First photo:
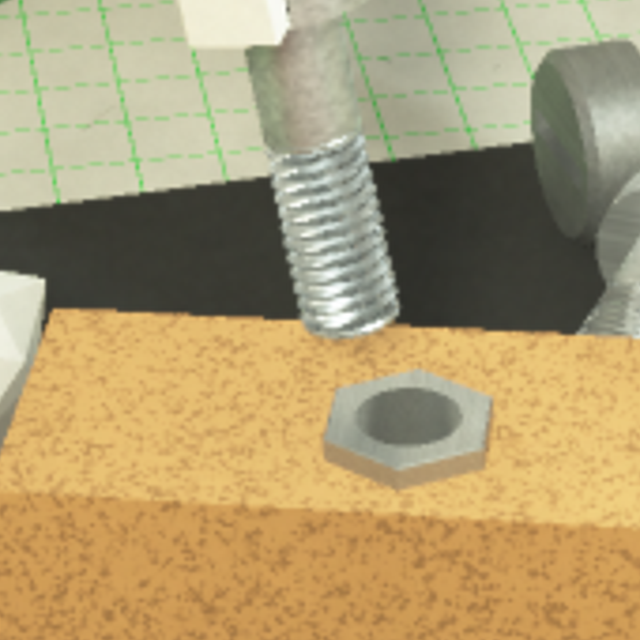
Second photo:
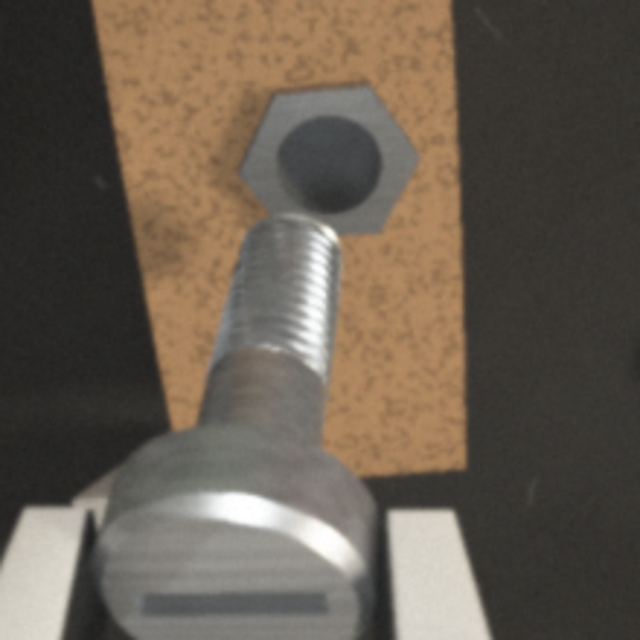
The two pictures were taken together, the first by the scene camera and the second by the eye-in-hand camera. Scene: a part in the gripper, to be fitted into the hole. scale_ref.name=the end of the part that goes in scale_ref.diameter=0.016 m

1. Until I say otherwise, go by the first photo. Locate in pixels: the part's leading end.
(351, 319)

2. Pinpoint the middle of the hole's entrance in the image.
(408, 416)

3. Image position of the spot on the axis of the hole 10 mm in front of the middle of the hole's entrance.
(407, 362)

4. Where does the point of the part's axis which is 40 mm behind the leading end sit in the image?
(302, 85)

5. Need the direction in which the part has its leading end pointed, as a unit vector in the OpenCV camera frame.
[0.20, 0.94, 0.29]

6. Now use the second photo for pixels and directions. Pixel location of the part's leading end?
(291, 254)

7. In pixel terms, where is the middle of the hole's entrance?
(328, 165)

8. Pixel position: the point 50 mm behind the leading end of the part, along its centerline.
(248, 494)

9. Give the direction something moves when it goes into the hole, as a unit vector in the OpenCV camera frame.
[-0.01, -0.63, 0.78]

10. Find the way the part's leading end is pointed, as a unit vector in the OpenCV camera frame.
[0.08, -0.77, 0.64]

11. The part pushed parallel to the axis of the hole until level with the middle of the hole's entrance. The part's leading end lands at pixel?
(292, 224)

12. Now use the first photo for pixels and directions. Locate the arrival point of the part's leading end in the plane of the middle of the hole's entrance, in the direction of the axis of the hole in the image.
(353, 390)

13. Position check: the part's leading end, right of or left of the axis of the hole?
left

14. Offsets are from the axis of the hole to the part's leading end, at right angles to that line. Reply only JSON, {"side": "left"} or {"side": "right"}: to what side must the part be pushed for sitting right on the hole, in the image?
{"side": "right"}

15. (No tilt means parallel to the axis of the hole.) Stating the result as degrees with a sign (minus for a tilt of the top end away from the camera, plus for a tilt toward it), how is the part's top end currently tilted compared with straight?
-8°

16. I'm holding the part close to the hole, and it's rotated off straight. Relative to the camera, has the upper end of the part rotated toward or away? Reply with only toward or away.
away

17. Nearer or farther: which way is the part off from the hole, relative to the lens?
Farther

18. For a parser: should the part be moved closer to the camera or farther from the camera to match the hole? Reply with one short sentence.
It should be moved closer to the camera.

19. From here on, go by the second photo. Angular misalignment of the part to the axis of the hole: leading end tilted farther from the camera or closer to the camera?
closer
